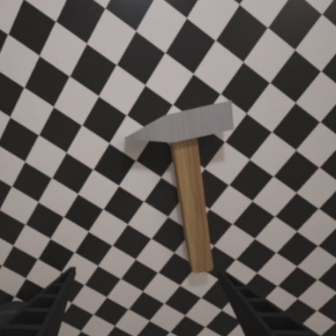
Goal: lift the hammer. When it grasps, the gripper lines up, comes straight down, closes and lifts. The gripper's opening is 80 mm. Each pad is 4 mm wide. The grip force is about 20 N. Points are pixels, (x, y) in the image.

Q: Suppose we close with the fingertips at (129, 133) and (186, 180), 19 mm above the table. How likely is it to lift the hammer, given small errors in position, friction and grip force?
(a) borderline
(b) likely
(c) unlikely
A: a
